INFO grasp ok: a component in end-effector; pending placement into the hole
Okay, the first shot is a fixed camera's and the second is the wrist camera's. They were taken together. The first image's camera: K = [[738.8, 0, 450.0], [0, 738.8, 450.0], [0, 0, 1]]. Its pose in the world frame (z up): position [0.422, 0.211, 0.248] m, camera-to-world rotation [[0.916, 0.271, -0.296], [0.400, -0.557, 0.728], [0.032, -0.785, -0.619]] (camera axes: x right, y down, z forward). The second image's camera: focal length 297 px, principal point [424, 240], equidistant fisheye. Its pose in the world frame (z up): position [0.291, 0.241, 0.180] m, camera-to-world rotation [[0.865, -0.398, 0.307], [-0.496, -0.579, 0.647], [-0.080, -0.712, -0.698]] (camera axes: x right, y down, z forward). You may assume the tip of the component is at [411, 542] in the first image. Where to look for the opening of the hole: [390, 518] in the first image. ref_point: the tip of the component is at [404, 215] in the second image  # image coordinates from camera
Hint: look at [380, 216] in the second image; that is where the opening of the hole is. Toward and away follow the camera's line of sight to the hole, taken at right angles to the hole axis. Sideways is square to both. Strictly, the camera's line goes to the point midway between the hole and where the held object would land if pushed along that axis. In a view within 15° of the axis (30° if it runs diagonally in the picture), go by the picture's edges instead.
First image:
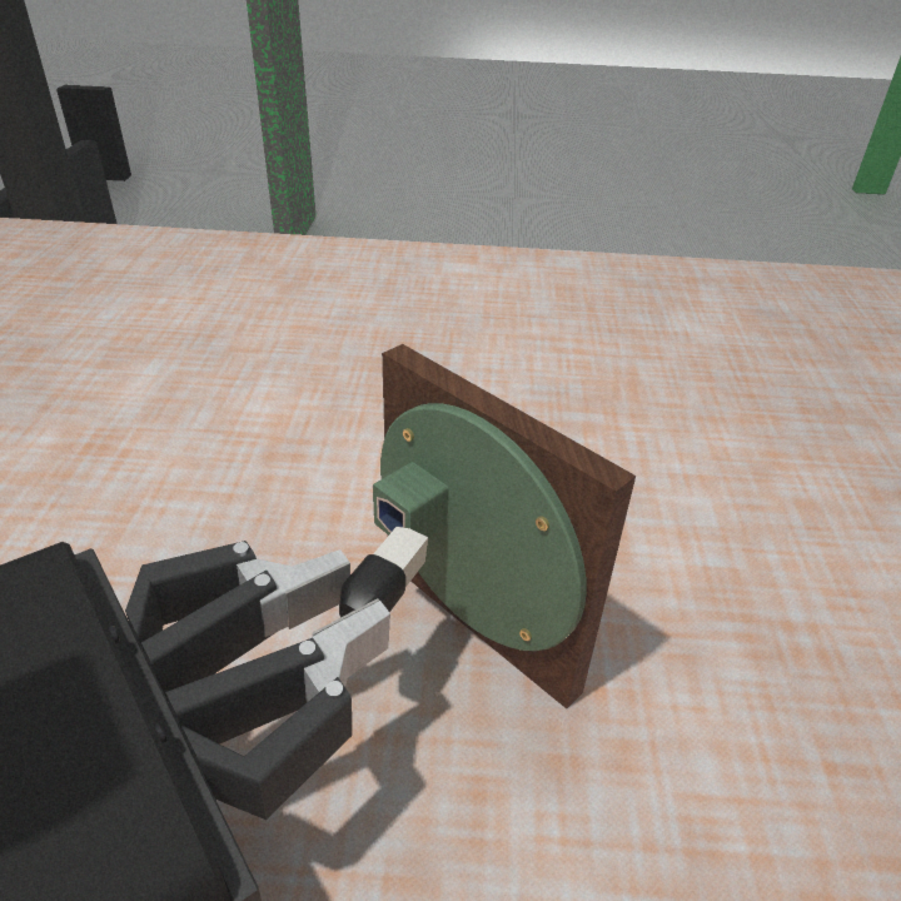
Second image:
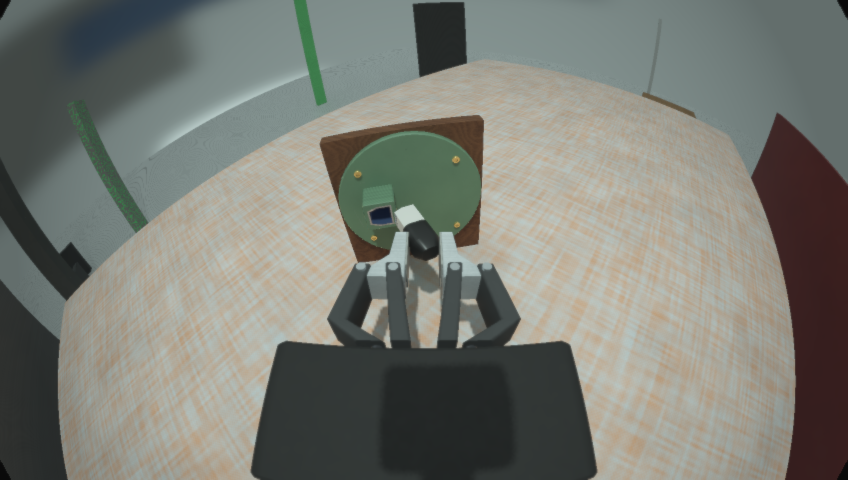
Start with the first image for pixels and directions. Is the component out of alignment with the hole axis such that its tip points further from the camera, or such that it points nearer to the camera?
Further
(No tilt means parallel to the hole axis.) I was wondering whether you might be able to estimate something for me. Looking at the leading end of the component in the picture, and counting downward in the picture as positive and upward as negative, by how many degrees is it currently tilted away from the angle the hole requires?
-14.1°
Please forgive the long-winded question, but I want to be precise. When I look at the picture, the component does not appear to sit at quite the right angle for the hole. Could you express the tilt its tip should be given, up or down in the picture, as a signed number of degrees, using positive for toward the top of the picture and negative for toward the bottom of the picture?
-14.1°
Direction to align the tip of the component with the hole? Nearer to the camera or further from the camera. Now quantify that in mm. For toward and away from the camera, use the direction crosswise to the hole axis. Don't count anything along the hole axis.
Further, 9.4 mm
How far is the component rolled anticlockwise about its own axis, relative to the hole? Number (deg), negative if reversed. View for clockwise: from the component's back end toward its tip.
-4.6
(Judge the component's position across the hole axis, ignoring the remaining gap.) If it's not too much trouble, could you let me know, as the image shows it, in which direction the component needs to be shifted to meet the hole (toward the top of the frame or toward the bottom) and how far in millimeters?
Toward the top of the frame, 11.0 mm
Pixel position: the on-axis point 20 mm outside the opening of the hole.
[347, 545]
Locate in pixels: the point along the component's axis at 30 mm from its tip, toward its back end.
[364, 601]
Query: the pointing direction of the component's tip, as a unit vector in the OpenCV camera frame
[0.46, -0.54, 0.70]
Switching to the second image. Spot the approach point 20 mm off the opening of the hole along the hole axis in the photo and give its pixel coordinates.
[382, 238]
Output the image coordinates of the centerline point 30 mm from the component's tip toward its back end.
[425, 245]
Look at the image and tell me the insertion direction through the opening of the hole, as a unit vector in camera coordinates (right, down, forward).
[-0.14, -0.68, 0.71]
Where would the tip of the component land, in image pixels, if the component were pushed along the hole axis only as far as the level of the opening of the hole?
[403, 211]
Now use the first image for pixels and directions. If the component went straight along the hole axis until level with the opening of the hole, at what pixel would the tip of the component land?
[418, 537]
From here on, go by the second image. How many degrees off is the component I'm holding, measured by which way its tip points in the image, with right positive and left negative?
-17.5°
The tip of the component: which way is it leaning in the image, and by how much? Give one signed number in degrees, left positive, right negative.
17.5°
